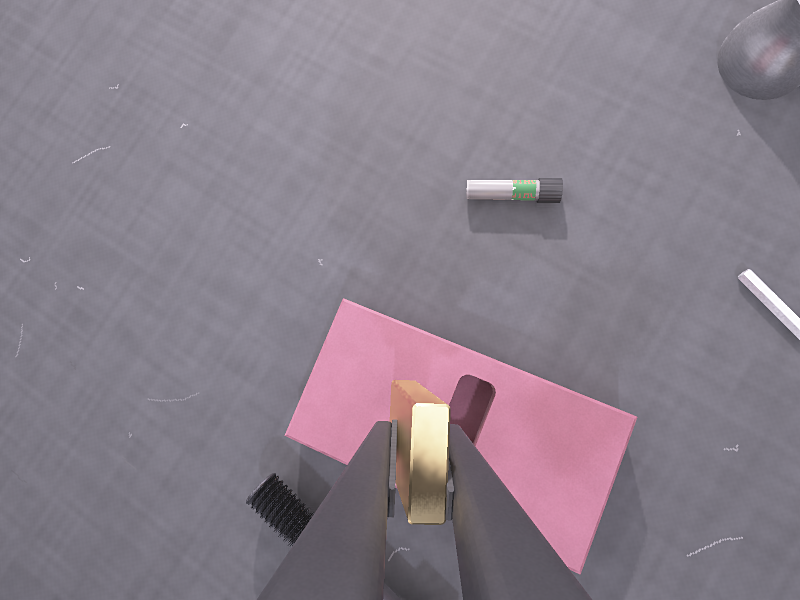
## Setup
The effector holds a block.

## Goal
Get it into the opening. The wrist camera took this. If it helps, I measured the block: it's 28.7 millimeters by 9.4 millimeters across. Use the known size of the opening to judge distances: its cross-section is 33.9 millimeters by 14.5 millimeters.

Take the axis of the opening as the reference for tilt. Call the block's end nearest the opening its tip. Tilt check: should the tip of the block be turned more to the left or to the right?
right
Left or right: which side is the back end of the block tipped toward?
Right
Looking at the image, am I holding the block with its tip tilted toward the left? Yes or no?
Yes
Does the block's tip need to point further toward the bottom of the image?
Yes
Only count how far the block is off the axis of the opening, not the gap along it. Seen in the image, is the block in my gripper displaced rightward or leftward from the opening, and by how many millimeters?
Leftward, 21.5 mm
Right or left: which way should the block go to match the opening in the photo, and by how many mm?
Right, 21.5 mm
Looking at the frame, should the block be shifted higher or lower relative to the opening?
Lower
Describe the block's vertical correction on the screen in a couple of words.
Move it down
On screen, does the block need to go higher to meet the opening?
No
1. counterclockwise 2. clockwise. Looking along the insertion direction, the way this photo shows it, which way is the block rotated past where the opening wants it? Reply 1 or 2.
1
